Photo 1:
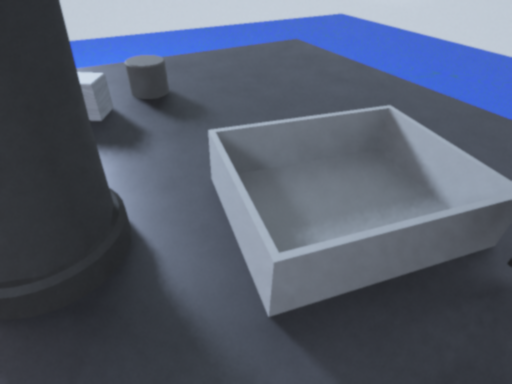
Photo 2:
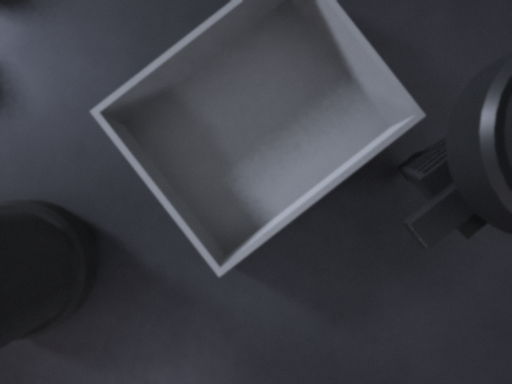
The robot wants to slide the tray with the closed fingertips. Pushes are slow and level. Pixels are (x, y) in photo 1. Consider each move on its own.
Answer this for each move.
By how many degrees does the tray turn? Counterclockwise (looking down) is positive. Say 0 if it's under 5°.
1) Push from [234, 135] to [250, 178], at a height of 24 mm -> 21
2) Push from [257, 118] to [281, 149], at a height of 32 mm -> 8
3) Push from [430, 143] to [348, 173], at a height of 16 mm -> 8
